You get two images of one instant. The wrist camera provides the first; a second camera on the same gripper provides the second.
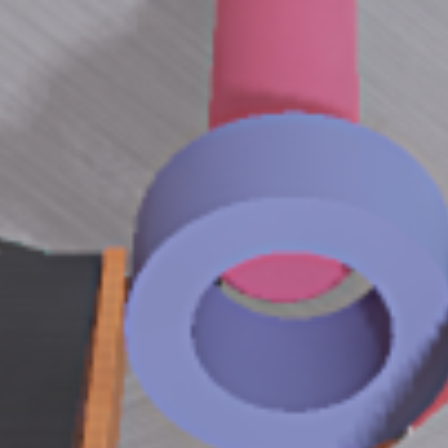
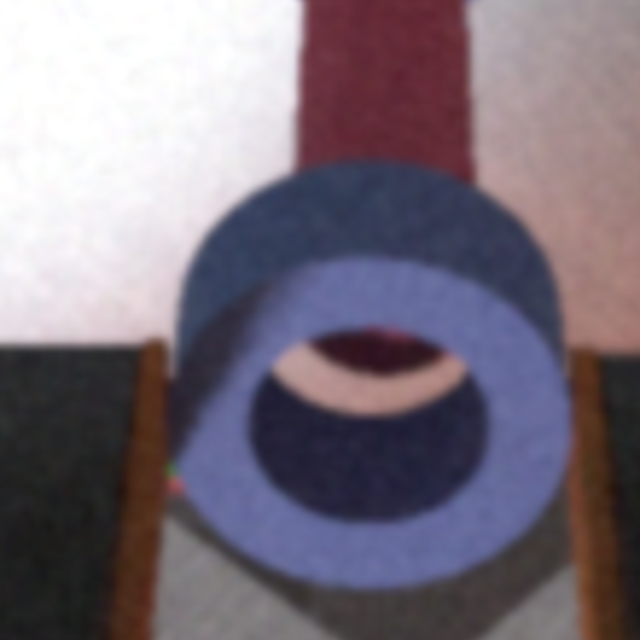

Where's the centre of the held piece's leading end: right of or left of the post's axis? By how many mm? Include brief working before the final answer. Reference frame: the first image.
Leading end at [293, 241], post at [282, 247]
Gap along the axis ≈ 0.2 mm
Pushed straight on, it lands at [293, 240]
Its miss has a component of 11.5 px right
Scale that way ≈ 16.77 px/mm
Offset = 11.5 / 16.77 = 0.7 mm
Final answer: 0.7 mm right
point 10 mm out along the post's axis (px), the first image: [280, 357]
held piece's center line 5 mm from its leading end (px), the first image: [292, 295]
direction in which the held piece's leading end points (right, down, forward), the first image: [0.03, -0.41, 0.91]
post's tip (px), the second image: [383, 307]
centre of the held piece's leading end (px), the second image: [369, 318]
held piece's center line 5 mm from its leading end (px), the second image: [369, 382]
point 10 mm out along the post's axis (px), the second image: [383, 439]
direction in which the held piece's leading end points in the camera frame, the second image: [0.02, -0.40, 0.92]
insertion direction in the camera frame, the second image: [0.02, -0.40, 0.92]
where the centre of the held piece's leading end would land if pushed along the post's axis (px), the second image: [369, 316]
